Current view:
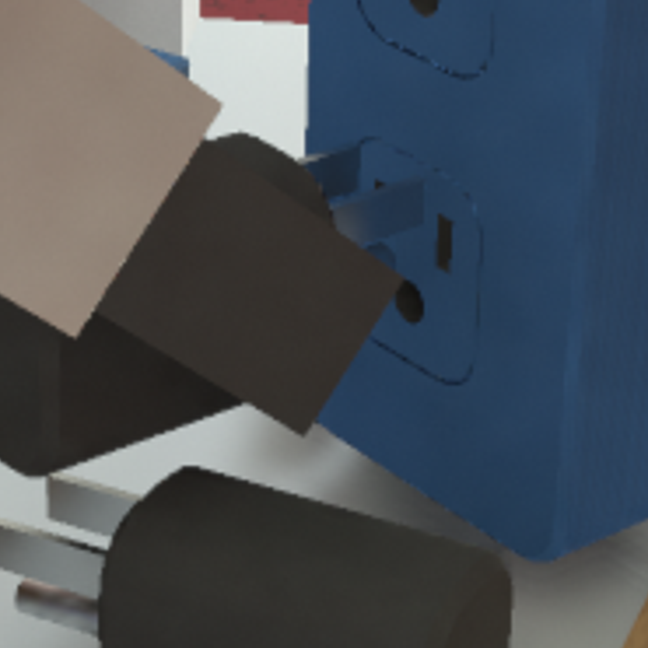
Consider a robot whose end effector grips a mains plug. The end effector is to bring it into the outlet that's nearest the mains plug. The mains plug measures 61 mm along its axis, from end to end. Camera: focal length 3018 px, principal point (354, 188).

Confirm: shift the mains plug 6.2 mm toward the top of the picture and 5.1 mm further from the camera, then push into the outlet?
No. That move goes the wrong way. Move the mains plug 6.2 mm toward the bottom of the picture and 5.1 mm further from the camera. Then slide it straight in.
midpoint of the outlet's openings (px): (410, 261)
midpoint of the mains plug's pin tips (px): (388, 218)
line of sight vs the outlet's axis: 54°
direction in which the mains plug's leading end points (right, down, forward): [0.77, -0.25, 0.58]
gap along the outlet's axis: 4.9 mm
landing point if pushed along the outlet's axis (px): (417, 208)
